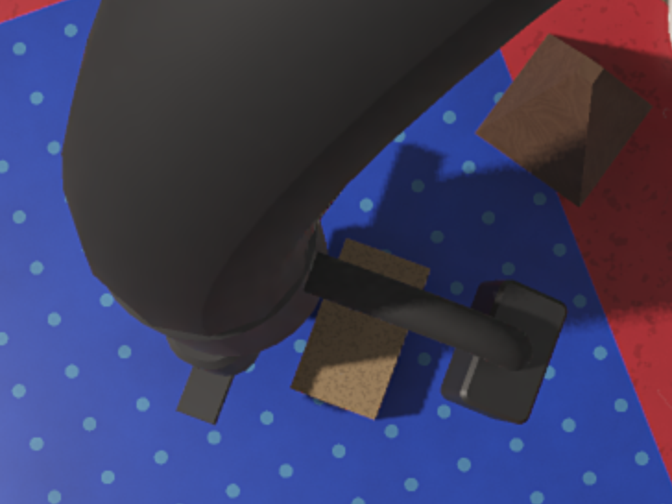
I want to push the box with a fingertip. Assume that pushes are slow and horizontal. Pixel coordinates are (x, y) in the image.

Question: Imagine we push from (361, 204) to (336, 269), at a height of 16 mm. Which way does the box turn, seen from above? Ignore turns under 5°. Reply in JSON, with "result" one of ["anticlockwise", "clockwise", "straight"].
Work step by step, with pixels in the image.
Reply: In the image, it goes mostly down.
The center of mass is at (360, 330).
The push's line passes left of the center of mass.
Pushing down, left of the center of mass, turns it counterclockwise.
Answer: {"result": "anticlockwise"}
